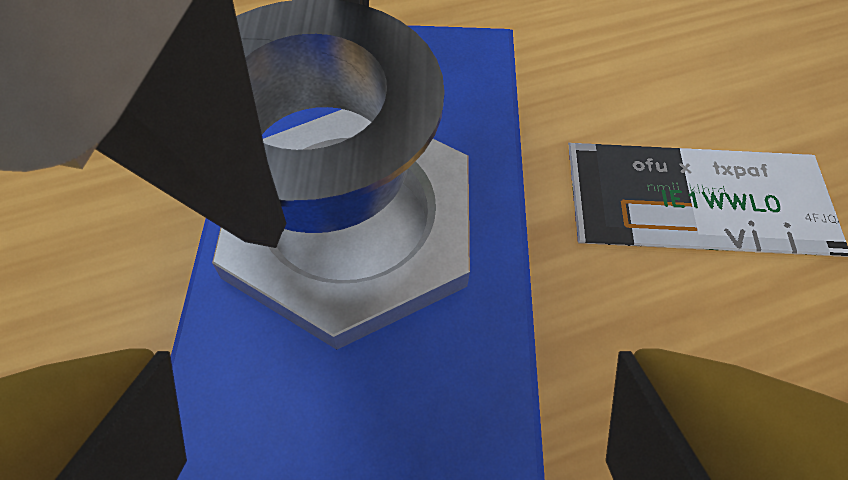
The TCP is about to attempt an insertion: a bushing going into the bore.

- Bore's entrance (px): [347, 205]
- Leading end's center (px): [320, 158]
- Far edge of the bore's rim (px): [337, 144]
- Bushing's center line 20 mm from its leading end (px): [308, 93]
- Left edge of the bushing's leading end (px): [230, 171]
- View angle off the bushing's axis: 39.6°
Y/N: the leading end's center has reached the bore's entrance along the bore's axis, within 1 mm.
No
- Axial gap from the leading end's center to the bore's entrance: 23 mm
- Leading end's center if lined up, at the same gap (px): [339, 147]
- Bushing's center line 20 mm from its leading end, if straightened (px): [308, 93]
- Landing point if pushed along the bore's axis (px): [331, 215]
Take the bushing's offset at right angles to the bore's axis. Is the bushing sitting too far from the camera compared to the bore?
No
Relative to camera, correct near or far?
Far
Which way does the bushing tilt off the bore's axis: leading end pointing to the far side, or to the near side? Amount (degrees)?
0.0°
